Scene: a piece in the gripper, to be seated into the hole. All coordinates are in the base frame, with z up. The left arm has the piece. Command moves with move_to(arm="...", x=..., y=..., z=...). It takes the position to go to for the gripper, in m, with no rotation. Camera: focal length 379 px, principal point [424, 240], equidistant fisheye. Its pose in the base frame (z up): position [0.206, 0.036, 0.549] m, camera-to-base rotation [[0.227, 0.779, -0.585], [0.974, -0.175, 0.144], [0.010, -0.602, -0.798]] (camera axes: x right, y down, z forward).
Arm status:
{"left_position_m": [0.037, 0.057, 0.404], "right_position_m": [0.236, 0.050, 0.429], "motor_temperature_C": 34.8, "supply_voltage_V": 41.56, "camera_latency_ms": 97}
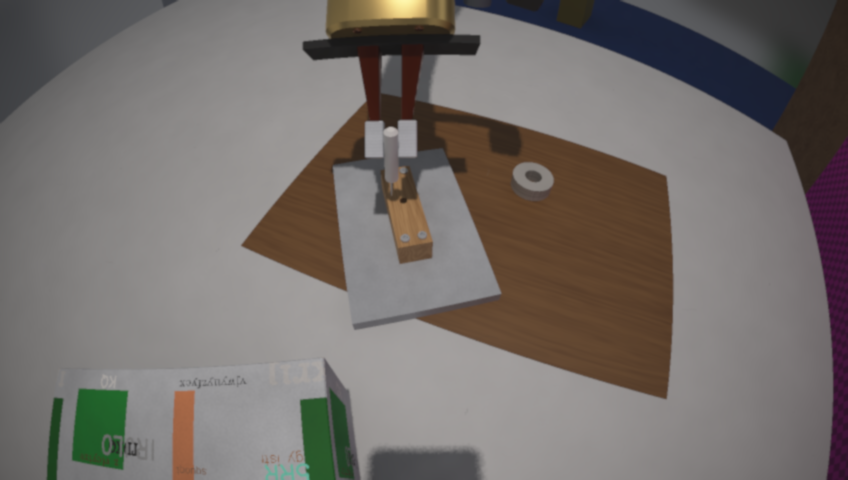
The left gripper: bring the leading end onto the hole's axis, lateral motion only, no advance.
move_to(arm="left", x=0.041, y=0.064, z=0.404)
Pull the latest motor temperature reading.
34.8 C
